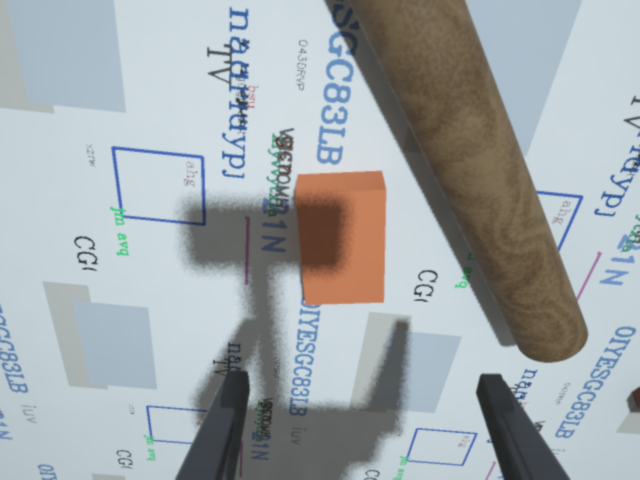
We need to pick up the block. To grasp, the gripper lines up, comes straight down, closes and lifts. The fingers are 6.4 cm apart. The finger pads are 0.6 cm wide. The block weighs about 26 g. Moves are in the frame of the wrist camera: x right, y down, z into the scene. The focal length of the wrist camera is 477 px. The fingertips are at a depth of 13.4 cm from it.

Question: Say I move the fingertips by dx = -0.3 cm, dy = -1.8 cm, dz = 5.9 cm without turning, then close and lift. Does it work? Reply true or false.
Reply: false

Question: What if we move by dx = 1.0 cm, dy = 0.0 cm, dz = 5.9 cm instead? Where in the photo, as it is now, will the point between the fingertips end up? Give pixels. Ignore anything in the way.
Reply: (374, 338)

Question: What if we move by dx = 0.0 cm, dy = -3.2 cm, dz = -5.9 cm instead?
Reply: (396, 291)

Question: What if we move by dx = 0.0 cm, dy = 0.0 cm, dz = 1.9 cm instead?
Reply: (357, 364)

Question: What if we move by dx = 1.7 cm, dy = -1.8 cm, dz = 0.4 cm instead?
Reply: (419, 314)

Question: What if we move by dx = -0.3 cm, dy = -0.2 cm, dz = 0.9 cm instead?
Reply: (349, 364)

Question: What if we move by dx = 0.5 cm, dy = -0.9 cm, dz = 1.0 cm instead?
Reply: (375, 343)
